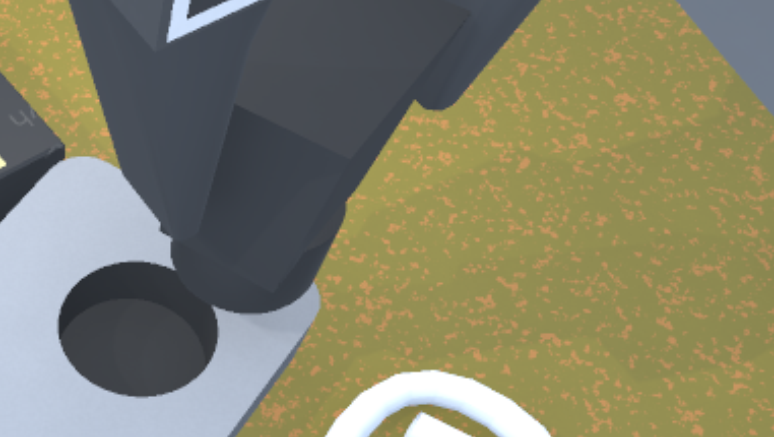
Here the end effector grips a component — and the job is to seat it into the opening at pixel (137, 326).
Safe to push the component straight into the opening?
No. Tilt the component's top 6° closer to the camera, pivoting on its tip. Shift the component 0.0138 m left and 0.0129 m closer to the camera. Then push it straight in.
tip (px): (241, 259)
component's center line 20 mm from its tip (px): (276, 166)
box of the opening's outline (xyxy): [57, 261, 217, 397]
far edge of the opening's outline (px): (157, 264)
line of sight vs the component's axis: 45°
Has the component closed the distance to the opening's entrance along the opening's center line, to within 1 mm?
no
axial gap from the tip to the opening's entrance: 0.0079 m
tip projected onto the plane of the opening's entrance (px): (230, 287)
